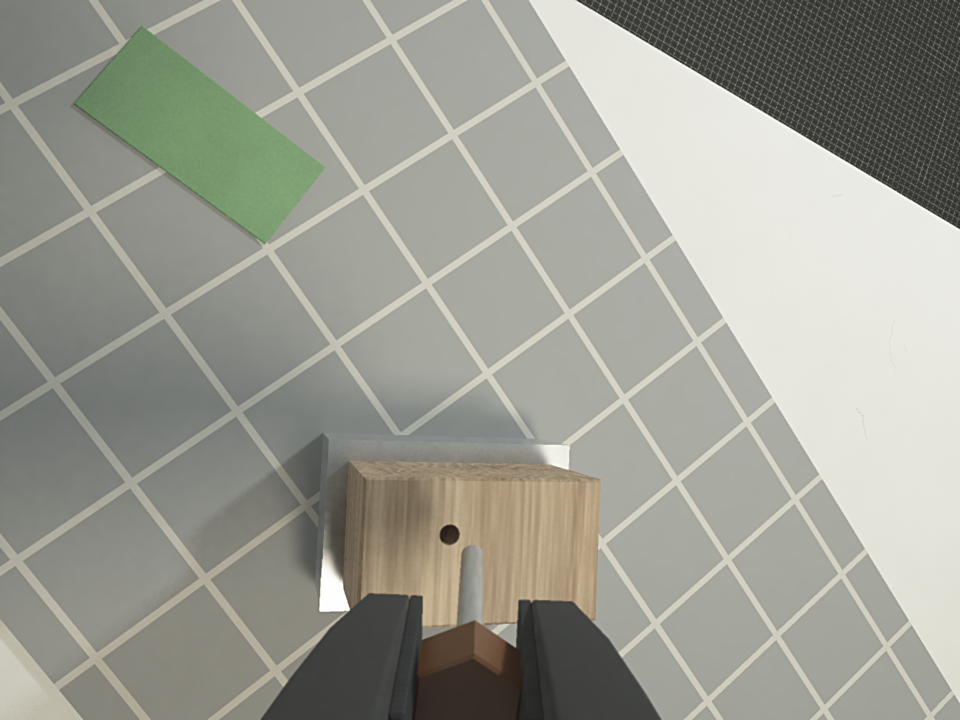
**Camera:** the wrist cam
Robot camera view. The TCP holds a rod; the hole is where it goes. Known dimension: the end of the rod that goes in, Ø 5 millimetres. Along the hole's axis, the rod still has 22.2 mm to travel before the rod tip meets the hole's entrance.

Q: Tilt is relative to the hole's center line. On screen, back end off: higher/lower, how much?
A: Lower, 15°

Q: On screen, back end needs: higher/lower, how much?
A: Higher, 15°

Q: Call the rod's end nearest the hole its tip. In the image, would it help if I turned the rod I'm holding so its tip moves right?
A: No

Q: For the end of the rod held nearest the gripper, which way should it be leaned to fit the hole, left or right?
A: right

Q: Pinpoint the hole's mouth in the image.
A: (449, 534)

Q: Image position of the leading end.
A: (472, 555)

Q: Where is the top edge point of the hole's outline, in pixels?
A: (449, 524)

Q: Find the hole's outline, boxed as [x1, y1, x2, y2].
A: [439, 524, 459, 545]

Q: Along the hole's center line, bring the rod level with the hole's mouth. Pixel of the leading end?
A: (449, 535)

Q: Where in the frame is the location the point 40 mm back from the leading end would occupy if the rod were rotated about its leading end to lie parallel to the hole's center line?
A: (534, 609)
